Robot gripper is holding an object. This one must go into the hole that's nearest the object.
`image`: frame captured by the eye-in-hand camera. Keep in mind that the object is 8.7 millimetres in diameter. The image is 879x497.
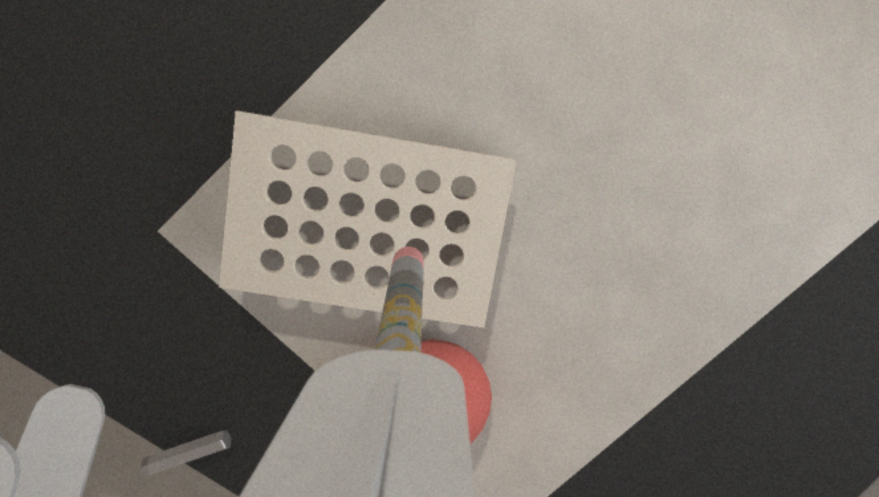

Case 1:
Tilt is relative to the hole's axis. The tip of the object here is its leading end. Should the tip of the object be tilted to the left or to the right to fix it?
The tip should be tilted to the right.

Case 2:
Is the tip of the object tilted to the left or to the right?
The tip is tilted to the left.

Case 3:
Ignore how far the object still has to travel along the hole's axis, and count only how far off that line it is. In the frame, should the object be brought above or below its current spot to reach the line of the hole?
Below

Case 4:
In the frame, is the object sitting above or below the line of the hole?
Above

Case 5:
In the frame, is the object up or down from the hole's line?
It's up from the line in the frame.
